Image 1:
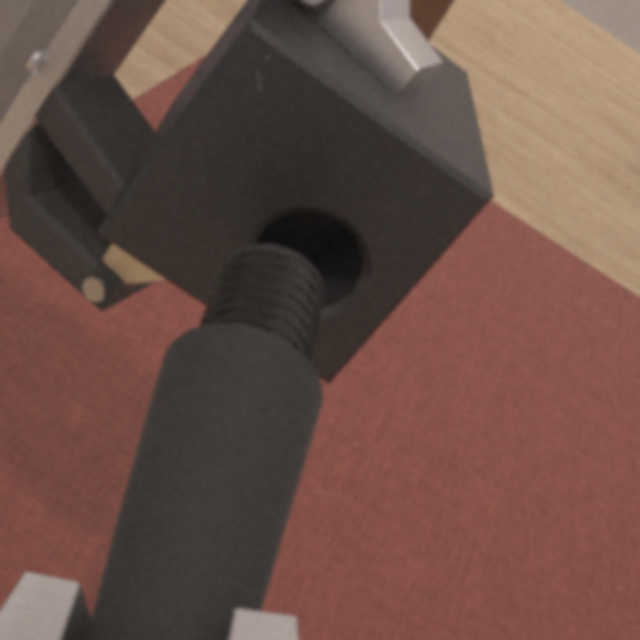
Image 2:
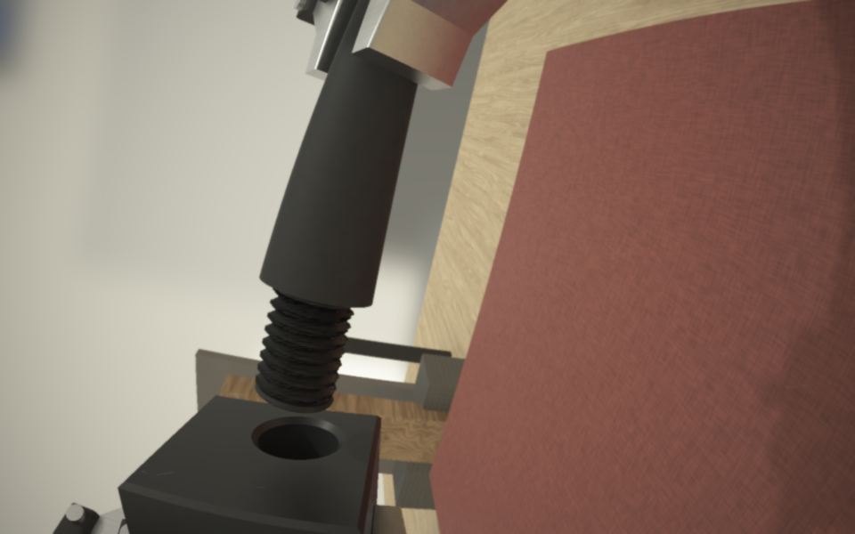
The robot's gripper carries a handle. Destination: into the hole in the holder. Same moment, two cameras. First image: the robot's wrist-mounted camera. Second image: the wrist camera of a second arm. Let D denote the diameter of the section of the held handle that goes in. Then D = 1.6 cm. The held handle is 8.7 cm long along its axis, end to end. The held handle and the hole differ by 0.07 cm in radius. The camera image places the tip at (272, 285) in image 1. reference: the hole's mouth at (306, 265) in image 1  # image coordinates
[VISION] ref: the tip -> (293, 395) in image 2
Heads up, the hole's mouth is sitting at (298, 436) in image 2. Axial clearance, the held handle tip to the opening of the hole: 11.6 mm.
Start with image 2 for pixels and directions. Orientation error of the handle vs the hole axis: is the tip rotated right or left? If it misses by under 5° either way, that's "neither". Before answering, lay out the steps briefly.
Tip at (293, 395)
50 mm back along its center line: (356, 137)
If it were straight, that would be at (307, 129)
The difference has a component of 48.9 px right
At about 5.5 px/mm, that's 48.9 / 5.5 = 8.9 mm
Its back end leans asin(8.9 / 50) = 10° that way, so its tip points left
Answer: Left
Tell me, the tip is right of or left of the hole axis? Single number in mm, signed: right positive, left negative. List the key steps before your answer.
Tip at (293, 395), hole at (298, 436)
Gap along the axis ≈ 11.6 mm
Pushed straight in, it lands at (294, 447)
Its miss has a component of 4.2 px left
Scale that way ≈ 4.79 px/mm
Offset = 4.2 / 4.79 = 0.9 mm
Answer: -0.9
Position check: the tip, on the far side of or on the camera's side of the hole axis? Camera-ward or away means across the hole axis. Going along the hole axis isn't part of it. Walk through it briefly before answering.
Image 2: tip at (293, 395), hole at (298, 436)
Image 1: tip at (272, 285), hole at (306, 265)
Let g be the gap along the axis, d the offset away from image 2's camera, and s the offset to the right in image 2
s ≈ -0.9 mm
In image 2 it looks 8.0 mm out along the axis: 0.88 g + 0.47 d = 8.0
In image 1 it looks -4.5 mm across the axis (right is positive): 0.97 d - 0.23 s = -4.5
Solving: g = 11.7 mm, d = -4.9 mm
Answer: Camera's side
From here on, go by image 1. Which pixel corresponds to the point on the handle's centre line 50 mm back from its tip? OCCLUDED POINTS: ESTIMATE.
(190, 560)
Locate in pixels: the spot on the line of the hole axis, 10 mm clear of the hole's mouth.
(302, 297)
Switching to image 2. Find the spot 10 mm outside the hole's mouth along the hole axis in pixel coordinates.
(297, 393)
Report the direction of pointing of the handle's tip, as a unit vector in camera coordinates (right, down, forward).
[-0.26, 0.96, 0.08]
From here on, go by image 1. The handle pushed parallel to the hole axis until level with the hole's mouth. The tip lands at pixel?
(279, 249)
